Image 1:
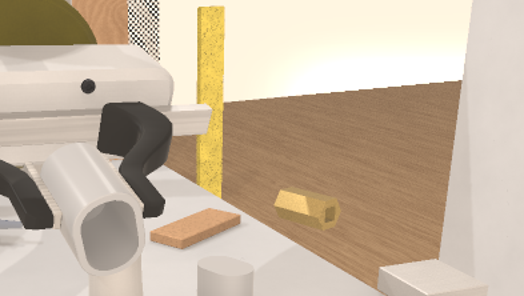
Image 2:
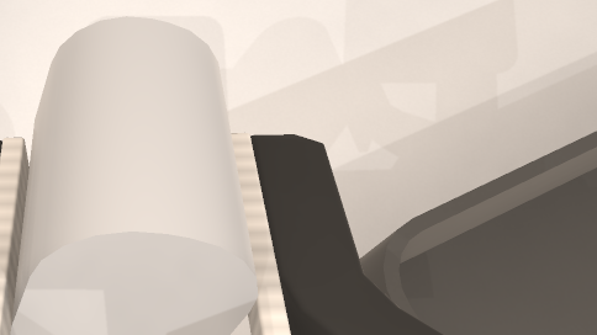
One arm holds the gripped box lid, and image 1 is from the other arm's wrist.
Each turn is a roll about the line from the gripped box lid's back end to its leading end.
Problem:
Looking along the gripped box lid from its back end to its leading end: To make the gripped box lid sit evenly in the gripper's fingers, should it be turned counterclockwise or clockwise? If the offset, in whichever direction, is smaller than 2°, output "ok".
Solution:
counterclockwise
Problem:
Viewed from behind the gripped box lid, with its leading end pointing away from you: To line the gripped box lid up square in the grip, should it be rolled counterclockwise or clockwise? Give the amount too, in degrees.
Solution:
18° counterclockwise
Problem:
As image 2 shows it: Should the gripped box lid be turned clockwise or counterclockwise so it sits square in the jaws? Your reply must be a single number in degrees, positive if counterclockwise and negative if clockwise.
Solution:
18
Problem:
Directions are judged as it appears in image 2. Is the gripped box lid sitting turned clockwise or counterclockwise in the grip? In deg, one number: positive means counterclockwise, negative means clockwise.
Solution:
-18
